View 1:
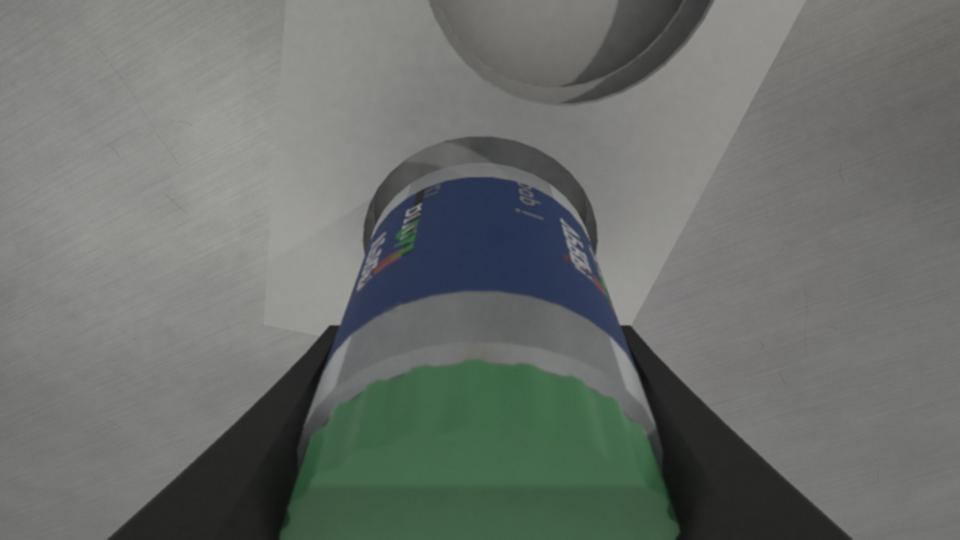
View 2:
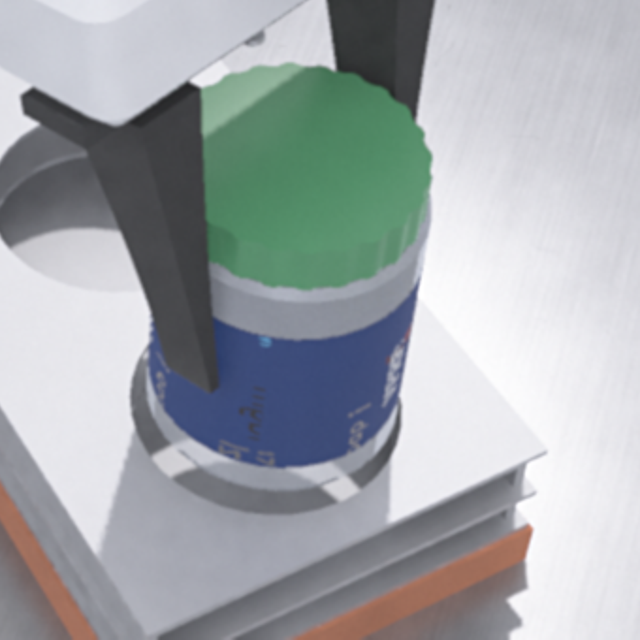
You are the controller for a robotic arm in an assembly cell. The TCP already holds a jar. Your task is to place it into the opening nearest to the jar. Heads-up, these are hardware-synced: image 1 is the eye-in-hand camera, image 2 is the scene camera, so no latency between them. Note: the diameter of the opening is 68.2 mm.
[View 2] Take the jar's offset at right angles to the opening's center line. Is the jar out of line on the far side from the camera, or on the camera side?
On the camera side, 0.9 mm.

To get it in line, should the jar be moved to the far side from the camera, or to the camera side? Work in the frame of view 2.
To the far side from the camera, 0.9 mm.

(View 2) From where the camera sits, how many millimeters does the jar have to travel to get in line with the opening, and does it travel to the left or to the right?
1.1 mm, to the left

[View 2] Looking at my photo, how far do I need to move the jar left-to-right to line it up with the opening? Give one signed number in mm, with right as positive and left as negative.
-1.1 mm
